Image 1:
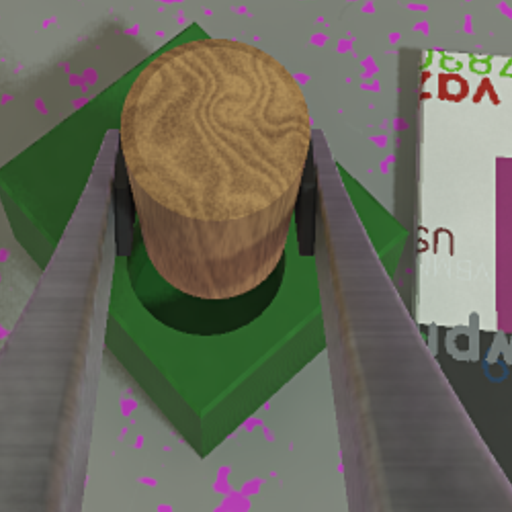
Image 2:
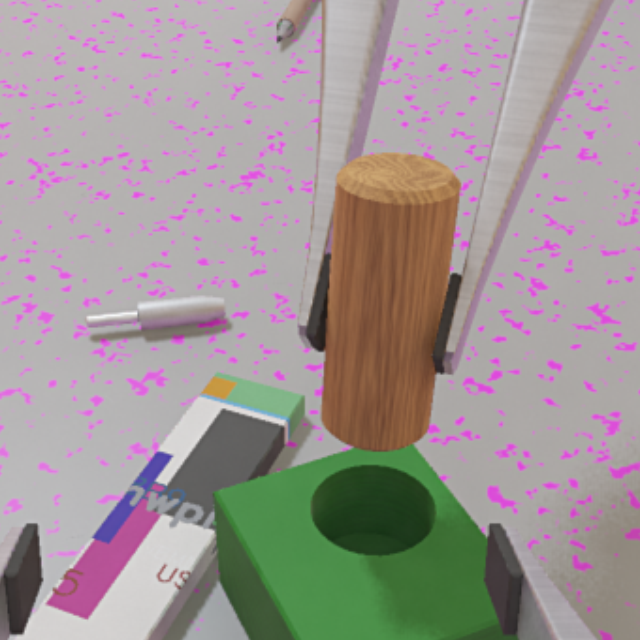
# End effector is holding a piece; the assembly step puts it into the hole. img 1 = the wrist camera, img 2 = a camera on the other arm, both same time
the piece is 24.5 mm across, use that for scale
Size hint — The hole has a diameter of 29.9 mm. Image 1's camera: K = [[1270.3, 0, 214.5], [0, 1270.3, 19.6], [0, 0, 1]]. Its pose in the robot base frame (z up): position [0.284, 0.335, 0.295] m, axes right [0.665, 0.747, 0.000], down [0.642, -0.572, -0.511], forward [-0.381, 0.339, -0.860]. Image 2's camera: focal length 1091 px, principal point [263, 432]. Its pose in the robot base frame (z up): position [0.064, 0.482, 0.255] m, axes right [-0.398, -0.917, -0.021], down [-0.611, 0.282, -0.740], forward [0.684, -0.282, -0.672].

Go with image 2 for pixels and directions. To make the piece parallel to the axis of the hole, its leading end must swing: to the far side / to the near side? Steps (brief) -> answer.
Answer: If it were straight, the piece would be seen about 48° from end-on
It's seen about 57° from end-on
Its top leans 57 - 48 = 9° to the far side, so its leading end points to the near side
=> Far side

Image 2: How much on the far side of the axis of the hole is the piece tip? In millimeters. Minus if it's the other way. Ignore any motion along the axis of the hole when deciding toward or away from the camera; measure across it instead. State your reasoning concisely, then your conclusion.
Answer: Image 2: leading end at [374, 425], hole at [373, 508]
Image 1: leading end at [214, 228], hole at [206, 257]
Let g be the gap along the axis, d the offset away from image 2's camera, and s the offset to the right in image 2
s ≈ -0.9 mm
In image 2 it looks 18.7 mm out along the axis: 0.69 g + 0.72 d = 18.7
In image 1 it looks 4.8 mm out along the axis: 0.34 g - 0.92 d - 0.17 s = 4.8
Solving: g = 23.4 mm, d = 3.6 mm
=> 3.6

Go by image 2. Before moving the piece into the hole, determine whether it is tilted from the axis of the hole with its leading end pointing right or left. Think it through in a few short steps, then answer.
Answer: Leading end at [374, 425]
50 mm back along its center line: [394, 217]
If it were straight, that would be at [386, 234]
The difference has a component of 7.1 px right
At about 5.08 px/mm, that's 7.1 / 5.08 = 1.4 mm
Its top leans asin(1.4 / 50) = 2° that way, so its leading end points left
=> Left

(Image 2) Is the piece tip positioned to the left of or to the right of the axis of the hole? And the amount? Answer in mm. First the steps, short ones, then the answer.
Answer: Leading end at [374, 425], hole at [373, 508]
Gap along the axis ≈ 23.2 mm
Pushed straight in, it lands at [369, 497]
Its miss has a component of 4.0 px left
Scale that way ≈ 4.21 px/mm
Offset = 4.0 / 4.21 = 1.0 mm
=> Left, 1.0 mm
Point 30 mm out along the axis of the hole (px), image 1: [205, 194]
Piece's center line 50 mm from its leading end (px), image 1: [215, 144]
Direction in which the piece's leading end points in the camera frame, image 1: [0.00, 0.38, 0.93]
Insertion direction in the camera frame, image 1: [0.00, 0.51, 0.86]
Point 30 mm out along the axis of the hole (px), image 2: [379, 413]
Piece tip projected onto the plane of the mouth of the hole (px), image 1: [214, 274]

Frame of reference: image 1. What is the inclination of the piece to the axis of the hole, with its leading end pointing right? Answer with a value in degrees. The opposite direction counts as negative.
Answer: 0

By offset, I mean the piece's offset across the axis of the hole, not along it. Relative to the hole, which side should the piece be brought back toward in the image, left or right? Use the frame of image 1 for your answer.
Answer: Left

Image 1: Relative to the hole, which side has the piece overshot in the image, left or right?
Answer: Right

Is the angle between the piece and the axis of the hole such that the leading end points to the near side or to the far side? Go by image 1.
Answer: Far side

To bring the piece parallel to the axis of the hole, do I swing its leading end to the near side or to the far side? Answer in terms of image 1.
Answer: Near side
